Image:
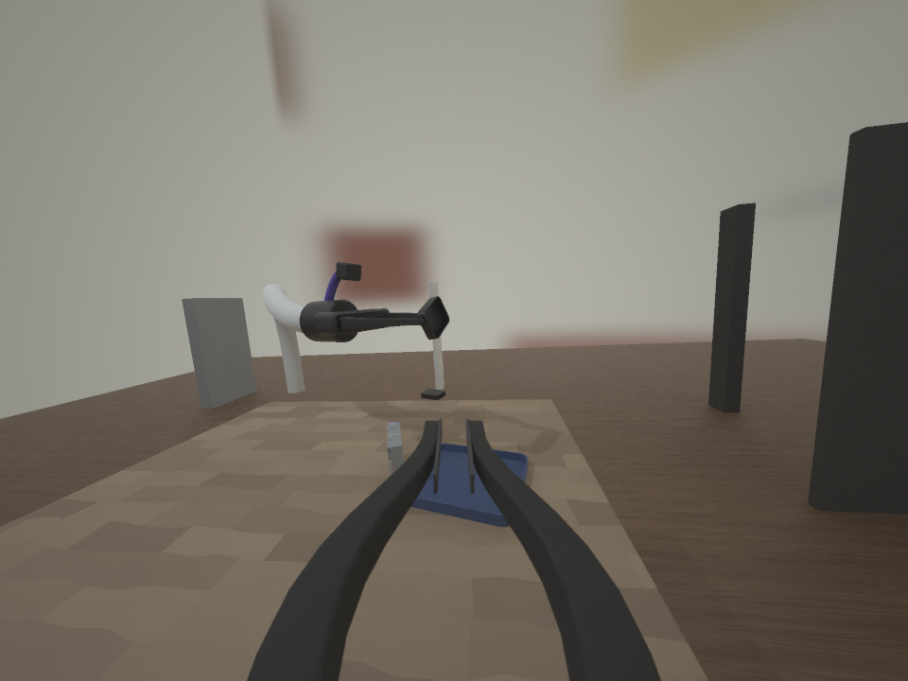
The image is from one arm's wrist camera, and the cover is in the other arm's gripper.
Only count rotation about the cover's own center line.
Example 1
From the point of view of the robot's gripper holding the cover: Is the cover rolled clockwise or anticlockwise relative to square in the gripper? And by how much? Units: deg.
26° clockwise
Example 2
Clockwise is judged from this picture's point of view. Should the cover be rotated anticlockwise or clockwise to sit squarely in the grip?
clockwise
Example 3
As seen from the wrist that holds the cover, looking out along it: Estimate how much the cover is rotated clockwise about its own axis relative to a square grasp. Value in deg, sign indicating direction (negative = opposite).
26
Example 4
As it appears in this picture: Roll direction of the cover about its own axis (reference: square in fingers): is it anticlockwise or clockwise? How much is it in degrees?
26° anticlockwise
